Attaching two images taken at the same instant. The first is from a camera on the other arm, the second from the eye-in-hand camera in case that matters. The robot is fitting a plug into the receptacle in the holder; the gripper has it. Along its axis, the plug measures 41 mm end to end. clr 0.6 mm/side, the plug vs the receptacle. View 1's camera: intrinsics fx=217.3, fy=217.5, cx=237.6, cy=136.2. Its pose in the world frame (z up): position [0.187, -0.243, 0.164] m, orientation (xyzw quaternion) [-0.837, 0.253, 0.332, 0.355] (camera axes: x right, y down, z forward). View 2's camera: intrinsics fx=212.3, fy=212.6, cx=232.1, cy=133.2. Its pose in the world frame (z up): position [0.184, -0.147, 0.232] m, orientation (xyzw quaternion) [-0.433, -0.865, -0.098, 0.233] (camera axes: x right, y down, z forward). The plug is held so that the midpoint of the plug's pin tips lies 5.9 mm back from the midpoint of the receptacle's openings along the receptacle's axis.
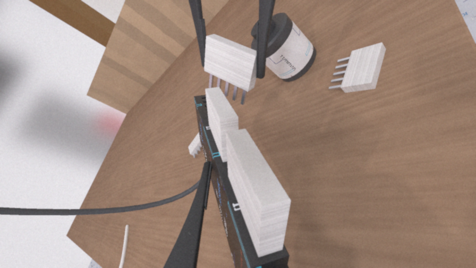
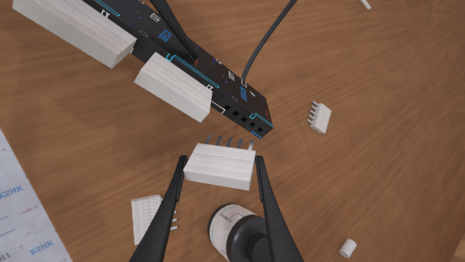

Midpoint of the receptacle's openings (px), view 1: [207, 105]
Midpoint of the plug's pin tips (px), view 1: [226, 95]
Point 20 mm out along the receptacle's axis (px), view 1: [204, 81]
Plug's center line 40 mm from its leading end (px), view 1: [233, 45]
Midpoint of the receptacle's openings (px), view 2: [244, 119]
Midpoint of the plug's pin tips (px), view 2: [231, 138]
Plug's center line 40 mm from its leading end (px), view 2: [216, 179]
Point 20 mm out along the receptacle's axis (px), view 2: [245, 137]
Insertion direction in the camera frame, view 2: [-0.01, -0.63, 0.78]
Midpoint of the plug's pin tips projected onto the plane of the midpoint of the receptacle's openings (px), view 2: [231, 133]
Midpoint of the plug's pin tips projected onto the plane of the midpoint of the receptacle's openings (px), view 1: [226, 102]
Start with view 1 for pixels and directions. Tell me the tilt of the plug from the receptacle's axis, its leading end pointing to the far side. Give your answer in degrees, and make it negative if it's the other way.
9
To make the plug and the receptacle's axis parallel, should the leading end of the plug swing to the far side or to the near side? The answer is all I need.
Near side
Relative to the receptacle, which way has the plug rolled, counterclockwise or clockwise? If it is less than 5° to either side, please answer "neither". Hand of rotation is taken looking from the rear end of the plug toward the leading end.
Counterclockwise
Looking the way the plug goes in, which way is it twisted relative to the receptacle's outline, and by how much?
Counterclockwise, 40°
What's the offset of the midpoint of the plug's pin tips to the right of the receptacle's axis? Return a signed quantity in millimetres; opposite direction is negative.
16
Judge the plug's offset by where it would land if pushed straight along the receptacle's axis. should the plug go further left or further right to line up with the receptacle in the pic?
further left
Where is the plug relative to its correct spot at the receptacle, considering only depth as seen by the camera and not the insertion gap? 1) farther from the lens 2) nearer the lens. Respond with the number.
1
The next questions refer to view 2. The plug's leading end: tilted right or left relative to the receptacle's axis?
Right
